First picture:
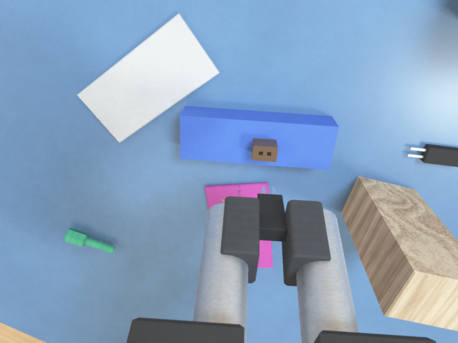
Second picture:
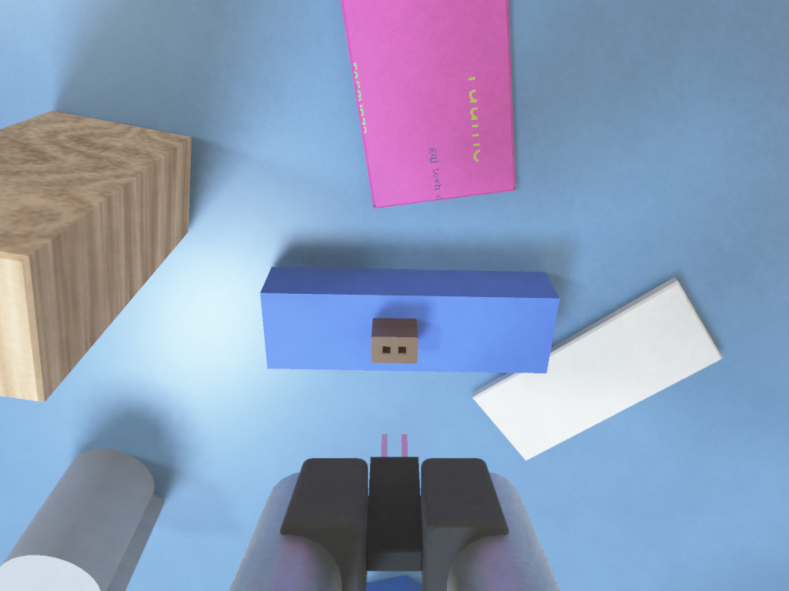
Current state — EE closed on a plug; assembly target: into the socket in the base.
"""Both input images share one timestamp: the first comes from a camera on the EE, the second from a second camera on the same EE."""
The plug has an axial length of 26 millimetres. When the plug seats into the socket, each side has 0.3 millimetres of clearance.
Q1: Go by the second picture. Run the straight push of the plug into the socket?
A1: Yes. It's lined up and straight, so push it straight in.
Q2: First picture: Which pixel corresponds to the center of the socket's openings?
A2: (264,153)
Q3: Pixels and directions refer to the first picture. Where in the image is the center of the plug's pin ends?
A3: (268,188)
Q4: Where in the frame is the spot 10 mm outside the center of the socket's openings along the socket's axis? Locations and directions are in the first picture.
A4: (265,164)
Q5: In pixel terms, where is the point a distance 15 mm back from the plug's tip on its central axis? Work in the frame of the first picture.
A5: (270,213)
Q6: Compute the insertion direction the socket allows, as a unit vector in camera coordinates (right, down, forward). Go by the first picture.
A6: [0.05, -0.47, 0.88]
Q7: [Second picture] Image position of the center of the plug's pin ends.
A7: (394,436)
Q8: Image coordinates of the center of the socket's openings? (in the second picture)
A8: (394,350)
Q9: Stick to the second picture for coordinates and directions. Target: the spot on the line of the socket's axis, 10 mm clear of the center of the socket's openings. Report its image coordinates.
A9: (394,376)
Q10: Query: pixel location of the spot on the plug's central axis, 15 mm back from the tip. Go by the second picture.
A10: (394,501)
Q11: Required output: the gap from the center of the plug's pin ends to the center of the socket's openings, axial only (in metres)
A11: 0.0281 m
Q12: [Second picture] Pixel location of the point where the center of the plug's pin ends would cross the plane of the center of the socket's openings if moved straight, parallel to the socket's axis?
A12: (394,350)
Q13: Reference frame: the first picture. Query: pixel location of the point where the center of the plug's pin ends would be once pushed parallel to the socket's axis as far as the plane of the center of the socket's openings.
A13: (264,153)
